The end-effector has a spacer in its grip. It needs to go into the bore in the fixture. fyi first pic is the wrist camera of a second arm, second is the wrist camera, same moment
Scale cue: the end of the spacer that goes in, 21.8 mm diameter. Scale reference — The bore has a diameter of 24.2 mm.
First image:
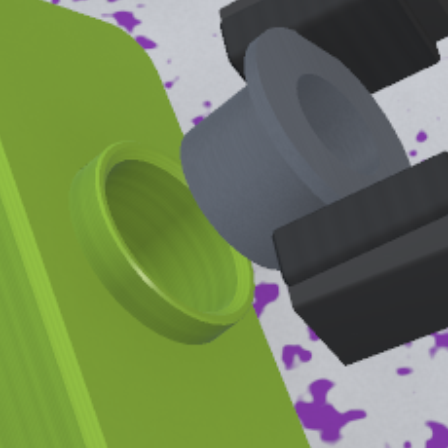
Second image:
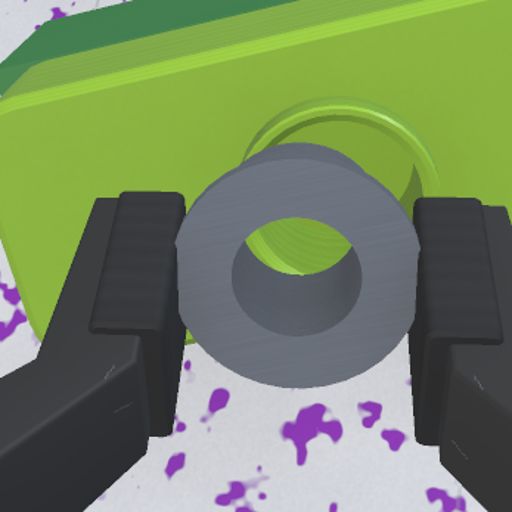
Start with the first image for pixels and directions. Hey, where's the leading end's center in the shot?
(241, 197)
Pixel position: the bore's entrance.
(179, 229)
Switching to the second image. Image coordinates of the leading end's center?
(299, 221)
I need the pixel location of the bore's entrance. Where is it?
(337, 205)
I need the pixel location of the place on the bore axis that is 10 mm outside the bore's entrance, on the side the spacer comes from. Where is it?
(338, 232)
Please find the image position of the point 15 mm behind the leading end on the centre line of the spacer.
(296, 271)
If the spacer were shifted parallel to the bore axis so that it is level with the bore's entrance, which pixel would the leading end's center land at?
(301, 186)
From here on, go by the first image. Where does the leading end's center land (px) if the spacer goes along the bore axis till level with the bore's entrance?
(170, 252)
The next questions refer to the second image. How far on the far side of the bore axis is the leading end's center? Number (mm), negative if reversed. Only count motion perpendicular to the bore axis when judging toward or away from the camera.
-2.8
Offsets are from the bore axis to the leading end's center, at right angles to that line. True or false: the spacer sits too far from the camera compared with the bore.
False
